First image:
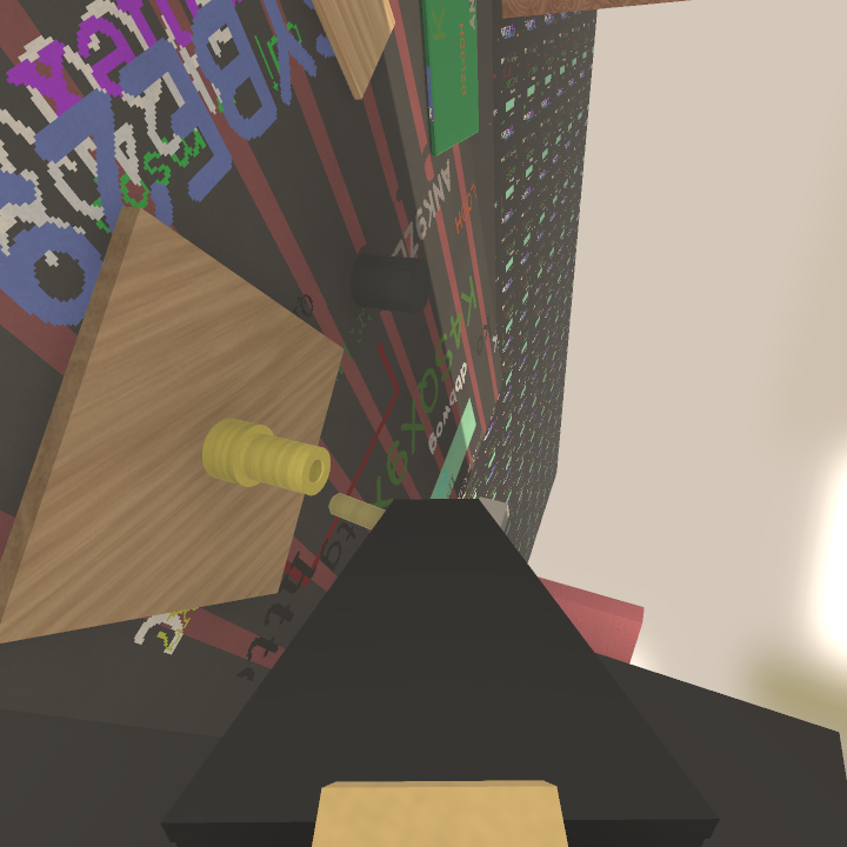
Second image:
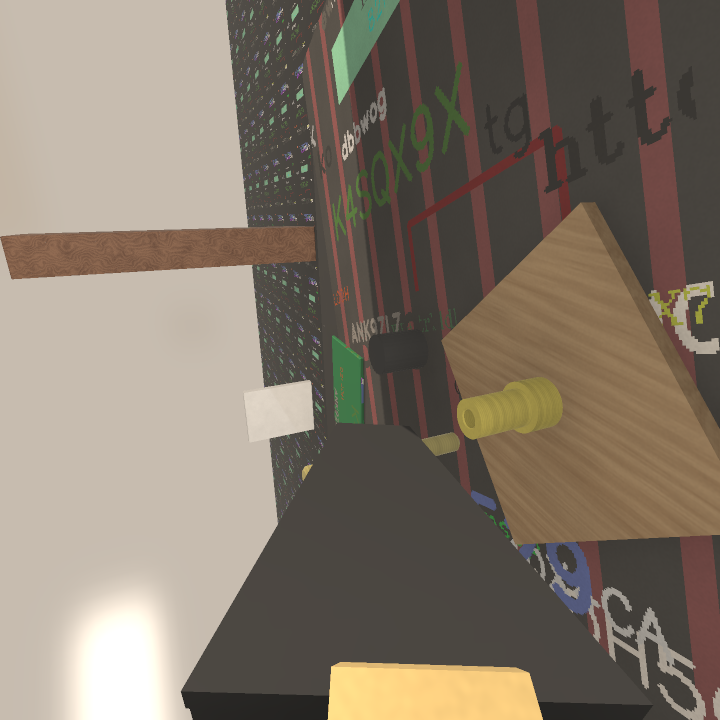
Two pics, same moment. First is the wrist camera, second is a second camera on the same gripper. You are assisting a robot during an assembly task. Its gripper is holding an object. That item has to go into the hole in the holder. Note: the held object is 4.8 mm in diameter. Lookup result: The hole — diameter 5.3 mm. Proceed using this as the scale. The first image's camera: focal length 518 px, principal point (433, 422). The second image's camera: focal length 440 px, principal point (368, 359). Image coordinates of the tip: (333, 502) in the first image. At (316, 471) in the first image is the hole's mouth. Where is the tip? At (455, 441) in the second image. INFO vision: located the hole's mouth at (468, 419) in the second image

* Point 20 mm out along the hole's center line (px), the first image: (393, 490)
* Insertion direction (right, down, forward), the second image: [0.92, -0.14, 0.37]
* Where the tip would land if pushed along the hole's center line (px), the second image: (485, 433)
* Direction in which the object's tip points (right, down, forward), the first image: [-0.89, -0.27, 0.36]
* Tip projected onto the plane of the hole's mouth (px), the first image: (297, 492)
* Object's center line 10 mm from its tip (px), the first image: (372, 517)

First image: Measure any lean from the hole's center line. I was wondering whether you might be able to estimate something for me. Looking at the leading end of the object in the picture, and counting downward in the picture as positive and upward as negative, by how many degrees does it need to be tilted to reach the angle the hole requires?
+5°
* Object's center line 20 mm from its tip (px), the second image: (389, 457)

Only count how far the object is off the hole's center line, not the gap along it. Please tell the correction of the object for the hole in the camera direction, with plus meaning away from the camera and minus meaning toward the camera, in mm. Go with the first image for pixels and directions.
+5.4 mm

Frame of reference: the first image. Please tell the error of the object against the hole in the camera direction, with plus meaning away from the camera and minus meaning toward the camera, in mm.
-5.4 mm

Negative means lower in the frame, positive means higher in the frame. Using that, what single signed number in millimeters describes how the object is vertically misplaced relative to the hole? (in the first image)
-5.7 mm

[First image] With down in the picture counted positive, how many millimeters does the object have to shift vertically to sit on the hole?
-5.7 mm
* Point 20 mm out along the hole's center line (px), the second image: (405, 433)

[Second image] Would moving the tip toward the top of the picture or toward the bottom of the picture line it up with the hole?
Up

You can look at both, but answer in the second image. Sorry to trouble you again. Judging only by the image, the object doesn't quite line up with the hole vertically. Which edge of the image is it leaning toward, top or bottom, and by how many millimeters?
Bottom, 4.9 mm
